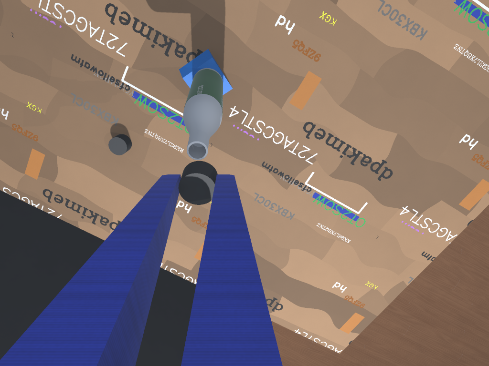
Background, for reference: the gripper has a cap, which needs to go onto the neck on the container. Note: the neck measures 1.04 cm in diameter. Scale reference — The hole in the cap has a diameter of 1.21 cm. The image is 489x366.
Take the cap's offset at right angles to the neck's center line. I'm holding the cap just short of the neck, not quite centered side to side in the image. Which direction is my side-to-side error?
Rightward.
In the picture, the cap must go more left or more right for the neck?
More left
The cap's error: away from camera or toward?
Away from the camera.
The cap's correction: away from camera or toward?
Toward the camera.
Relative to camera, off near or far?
Far
